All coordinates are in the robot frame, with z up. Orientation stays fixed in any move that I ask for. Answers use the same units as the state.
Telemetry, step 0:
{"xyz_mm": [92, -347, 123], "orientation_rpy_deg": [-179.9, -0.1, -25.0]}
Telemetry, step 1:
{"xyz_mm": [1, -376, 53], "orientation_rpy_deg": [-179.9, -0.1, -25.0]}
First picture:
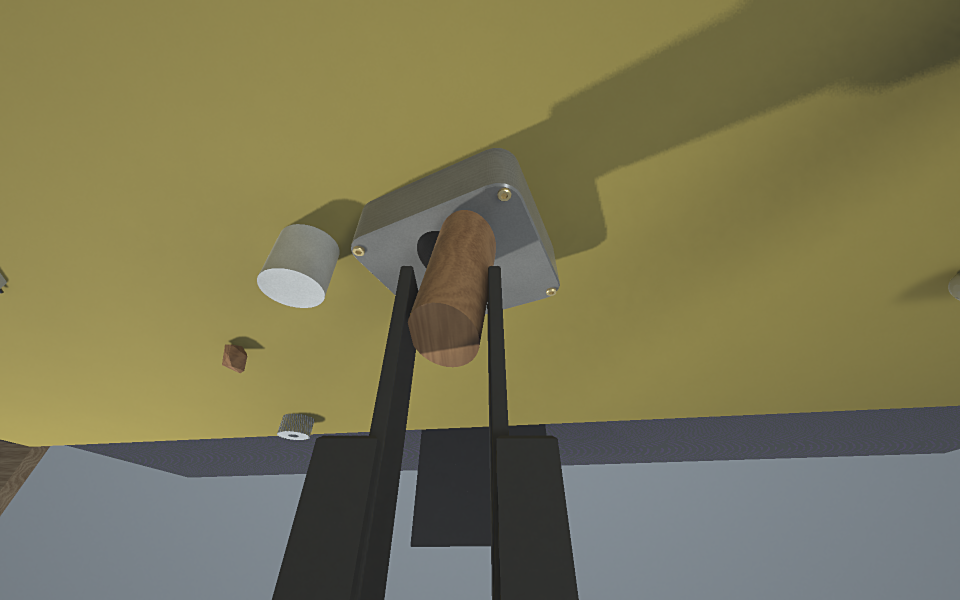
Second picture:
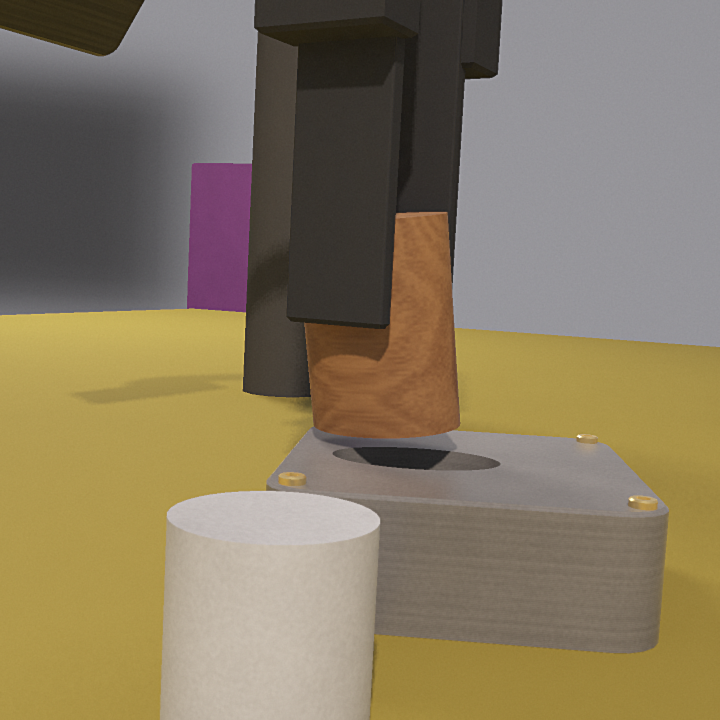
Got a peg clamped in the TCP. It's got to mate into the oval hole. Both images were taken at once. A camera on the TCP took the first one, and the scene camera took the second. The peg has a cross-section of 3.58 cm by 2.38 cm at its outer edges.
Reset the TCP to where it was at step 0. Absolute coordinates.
[92, -347, 123]
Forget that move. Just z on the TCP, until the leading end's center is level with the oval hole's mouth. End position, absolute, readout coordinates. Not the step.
[1, -376, 48]
